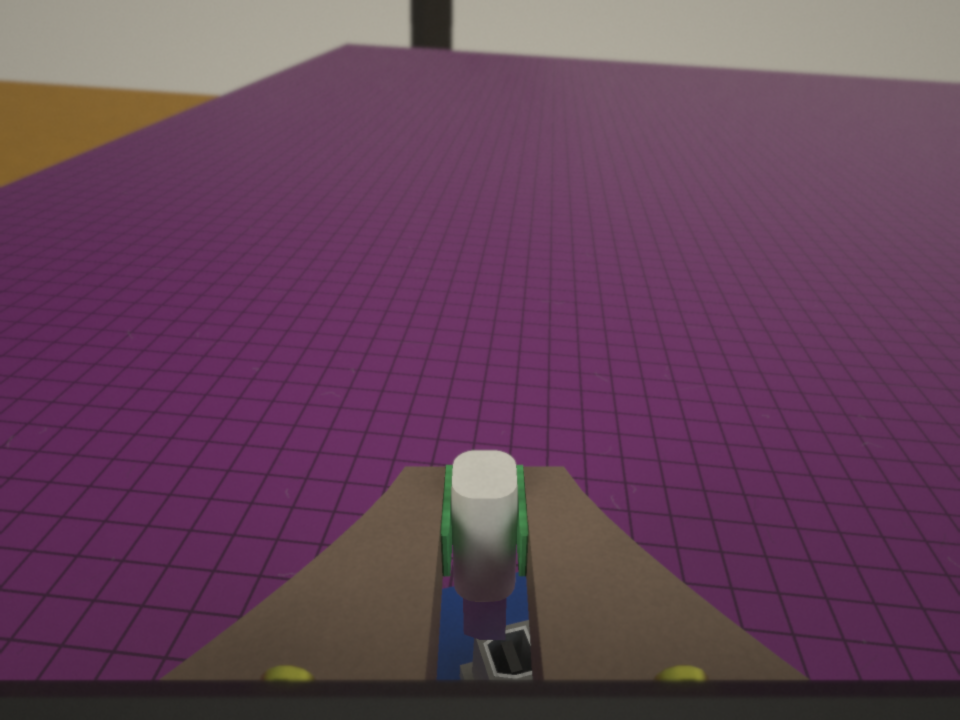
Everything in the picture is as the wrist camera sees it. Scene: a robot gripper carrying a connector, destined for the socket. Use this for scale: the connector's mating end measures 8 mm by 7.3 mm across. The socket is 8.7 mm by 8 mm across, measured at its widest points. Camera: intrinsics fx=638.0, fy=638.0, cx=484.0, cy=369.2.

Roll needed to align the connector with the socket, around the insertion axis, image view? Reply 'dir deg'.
ccw 17

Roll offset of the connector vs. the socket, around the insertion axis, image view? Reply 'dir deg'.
cw 17

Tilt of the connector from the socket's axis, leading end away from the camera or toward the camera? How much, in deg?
toward, 2°

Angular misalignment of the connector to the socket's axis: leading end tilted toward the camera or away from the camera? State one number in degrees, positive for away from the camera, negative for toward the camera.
-2

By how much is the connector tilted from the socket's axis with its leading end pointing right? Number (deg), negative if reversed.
+3

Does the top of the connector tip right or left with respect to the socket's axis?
left

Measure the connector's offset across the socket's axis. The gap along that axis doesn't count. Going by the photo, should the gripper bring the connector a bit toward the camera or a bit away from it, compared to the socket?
A bit away from the camera, 2 mm.

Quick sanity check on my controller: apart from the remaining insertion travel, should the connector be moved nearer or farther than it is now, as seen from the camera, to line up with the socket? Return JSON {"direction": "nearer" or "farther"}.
{"direction": "farther"}

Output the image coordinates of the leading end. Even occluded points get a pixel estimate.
[484, 621]

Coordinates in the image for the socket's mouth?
[511, 653]

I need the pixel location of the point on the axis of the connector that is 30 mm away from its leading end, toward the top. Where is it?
[484, 495]

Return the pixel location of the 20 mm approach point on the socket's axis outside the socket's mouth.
[519, 585]

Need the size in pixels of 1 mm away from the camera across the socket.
4.8

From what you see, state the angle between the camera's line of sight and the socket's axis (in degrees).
33°

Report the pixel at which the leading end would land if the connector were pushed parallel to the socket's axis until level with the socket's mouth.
[481, 657]

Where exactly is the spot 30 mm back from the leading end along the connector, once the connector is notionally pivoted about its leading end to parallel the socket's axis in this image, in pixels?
[493, 501]
